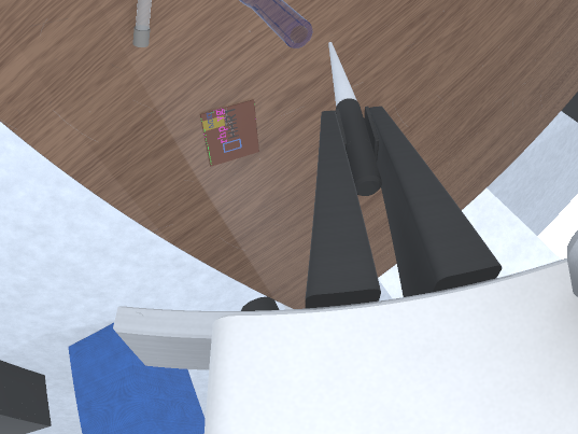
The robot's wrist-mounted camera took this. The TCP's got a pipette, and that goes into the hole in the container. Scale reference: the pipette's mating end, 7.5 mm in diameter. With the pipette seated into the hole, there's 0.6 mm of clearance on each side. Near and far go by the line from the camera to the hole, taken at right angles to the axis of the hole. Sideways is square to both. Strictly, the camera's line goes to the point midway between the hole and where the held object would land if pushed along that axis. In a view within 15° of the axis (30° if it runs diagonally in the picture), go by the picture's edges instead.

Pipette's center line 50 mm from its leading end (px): (350, 118)

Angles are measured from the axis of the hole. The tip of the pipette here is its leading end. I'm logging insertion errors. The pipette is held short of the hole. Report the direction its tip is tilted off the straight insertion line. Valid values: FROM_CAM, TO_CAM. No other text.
FROM_CAM

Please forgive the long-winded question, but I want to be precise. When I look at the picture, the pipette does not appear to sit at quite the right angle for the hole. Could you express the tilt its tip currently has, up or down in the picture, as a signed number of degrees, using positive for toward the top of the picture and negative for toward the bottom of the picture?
+17°

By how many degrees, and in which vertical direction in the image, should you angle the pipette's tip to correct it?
17° down
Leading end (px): (330, 43)

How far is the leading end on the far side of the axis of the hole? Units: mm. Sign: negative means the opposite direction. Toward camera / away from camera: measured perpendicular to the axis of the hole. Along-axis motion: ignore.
4

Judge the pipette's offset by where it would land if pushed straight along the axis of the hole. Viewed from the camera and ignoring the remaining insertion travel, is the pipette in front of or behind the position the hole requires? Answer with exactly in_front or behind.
behind
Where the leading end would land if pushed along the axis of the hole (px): (313, 29)
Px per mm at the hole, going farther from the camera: 1.8
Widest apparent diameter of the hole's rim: 20 px
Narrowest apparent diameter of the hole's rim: 16 px
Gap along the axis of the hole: 15 mm
